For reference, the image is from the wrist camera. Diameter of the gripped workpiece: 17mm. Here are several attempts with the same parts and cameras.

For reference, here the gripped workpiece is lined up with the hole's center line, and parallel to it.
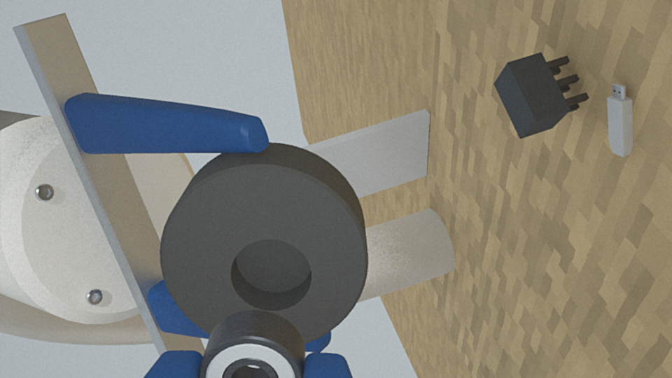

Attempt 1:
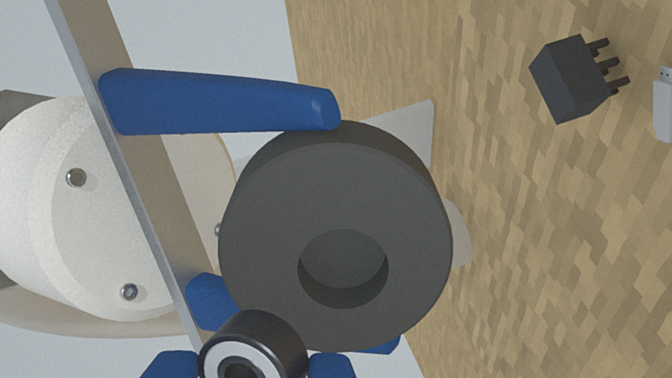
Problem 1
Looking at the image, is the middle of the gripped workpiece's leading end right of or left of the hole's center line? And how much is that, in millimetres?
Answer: 13 mm left

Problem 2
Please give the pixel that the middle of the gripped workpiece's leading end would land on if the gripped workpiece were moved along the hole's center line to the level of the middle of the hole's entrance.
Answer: (271, 308)

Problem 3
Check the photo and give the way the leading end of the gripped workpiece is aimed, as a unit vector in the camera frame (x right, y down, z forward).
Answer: [0.34, -0.33, 0.88]

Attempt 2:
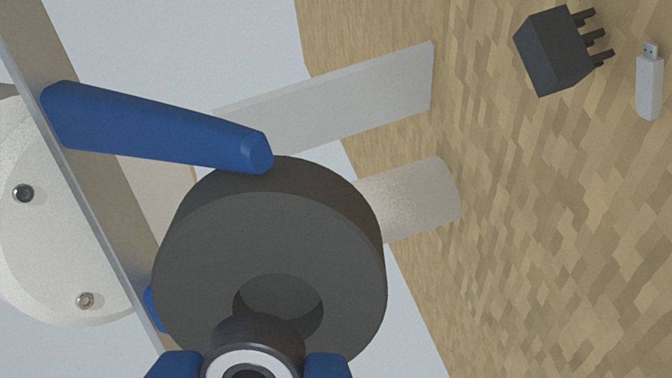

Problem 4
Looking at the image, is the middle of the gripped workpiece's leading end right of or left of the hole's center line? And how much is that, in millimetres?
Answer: 3 mm left

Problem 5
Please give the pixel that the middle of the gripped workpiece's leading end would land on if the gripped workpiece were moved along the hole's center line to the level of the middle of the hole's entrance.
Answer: (264, 310)

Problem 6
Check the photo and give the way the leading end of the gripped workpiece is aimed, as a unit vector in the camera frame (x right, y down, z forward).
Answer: [0.04, -0.46, 0.89]
